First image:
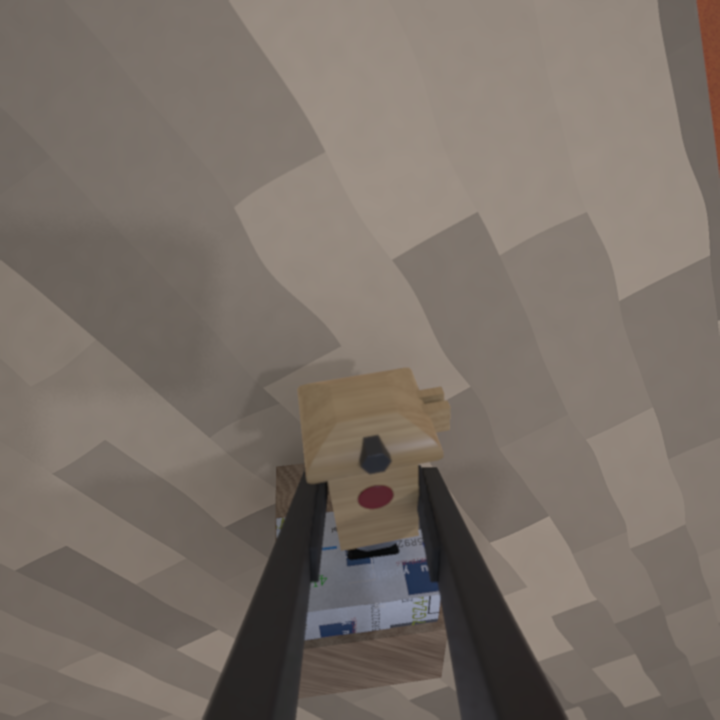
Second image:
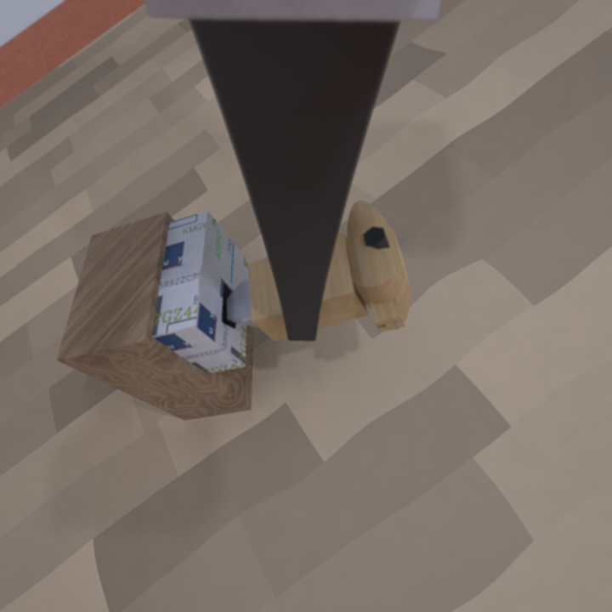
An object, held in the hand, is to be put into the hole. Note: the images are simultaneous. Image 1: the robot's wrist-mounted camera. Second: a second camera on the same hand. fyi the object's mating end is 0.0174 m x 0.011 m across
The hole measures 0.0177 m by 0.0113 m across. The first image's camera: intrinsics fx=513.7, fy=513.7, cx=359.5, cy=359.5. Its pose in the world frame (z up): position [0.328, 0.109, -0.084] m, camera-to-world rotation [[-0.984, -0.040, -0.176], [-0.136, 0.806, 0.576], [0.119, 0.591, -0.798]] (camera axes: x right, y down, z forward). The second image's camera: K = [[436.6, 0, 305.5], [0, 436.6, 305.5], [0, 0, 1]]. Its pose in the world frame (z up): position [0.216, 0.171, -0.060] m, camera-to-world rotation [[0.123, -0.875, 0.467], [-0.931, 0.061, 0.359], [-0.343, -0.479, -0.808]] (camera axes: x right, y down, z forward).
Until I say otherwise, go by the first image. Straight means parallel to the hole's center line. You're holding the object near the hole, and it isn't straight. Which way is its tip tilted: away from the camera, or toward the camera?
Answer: away

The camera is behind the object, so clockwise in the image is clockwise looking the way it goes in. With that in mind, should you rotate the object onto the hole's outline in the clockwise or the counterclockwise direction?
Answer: Rotate it in the clockwise direction.

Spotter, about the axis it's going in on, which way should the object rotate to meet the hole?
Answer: Clockwise

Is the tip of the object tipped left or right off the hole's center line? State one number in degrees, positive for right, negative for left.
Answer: +3

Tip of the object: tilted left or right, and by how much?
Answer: Right by 3°
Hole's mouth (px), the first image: (371, 542)
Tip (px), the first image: (377, 540)
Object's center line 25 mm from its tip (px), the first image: (372, 496)
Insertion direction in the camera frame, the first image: [0.03, 0.80, 0.60]
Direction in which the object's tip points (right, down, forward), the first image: [0.08, 0.77, 0.63]
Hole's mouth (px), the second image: (229, 308)
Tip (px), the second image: (231, 311)
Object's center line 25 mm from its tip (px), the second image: (290, 293)
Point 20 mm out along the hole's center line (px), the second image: (277, 296)
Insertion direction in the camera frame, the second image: [-0.94, 0.21, 0.27]
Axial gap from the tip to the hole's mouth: 0.8 mm
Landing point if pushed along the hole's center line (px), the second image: (229, 311)
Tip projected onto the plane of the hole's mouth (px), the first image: (377, 542)
